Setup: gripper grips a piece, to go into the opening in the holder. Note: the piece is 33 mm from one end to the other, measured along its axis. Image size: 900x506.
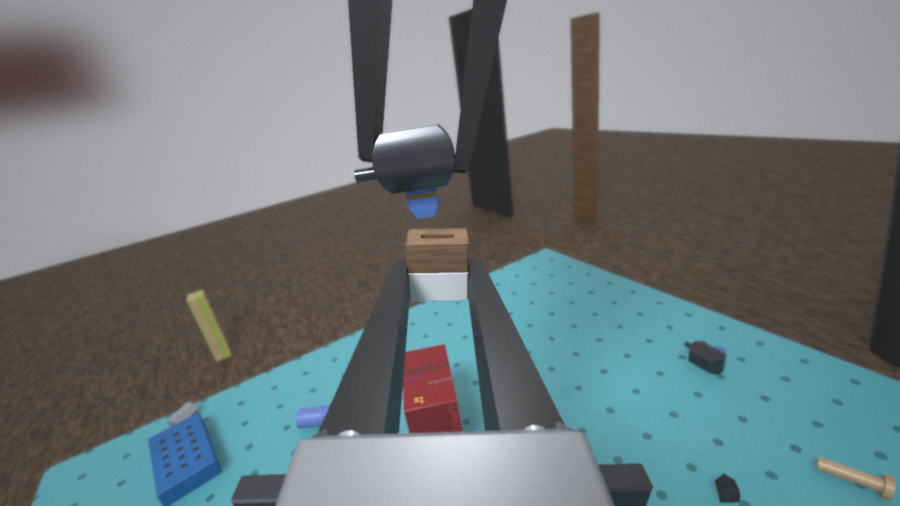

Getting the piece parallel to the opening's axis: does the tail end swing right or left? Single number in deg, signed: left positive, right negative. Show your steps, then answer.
Tip at (425, 216)
30 mm back along its center line: (411, 137)
If it were straight, that would be at (423, 137)
The difference has a component of 11.5 px left
At about 2.77 px/mm, that's 11.5 / 2.77 = 4.2 mm
Its tail end leans asin(4.2 / 30) = 8° that way, so its tip points right
So: -8
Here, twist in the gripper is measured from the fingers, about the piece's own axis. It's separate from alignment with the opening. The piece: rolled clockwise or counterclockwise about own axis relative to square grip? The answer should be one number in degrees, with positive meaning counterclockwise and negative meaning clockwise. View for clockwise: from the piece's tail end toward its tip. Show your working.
Across its tip, its midline runs from (416, 217) to (435, 215)
Square in the fingers, that would run from (416, 217) to (435, 215)
So it's rolled about 0°
So: 0
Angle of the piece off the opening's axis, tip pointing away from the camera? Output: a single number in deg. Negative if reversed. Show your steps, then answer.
If it were straight, the piece would be seen about 69° from end-on
It's seen about 77° from end-on
Its tail end leans 77 - 69 = 8° away from the camera, so its tip points towards the camera
So: -8
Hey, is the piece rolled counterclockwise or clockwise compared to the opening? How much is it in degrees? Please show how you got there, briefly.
Across its tip, its midline runs from (416, 217) to (435, 215)
Matched to the opening, that would run from (416, 218) to (435, 215)
So it's rolled about 2° clockwise
So: clockwise, 2 degrees
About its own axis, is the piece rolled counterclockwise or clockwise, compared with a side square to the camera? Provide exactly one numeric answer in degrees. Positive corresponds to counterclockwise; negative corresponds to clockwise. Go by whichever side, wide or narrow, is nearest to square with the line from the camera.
-7
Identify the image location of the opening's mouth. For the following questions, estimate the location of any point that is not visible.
(437, 235)
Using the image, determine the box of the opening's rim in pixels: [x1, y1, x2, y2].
[420, 233, 454, 238]
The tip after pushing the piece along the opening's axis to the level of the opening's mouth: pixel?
(426, 236)
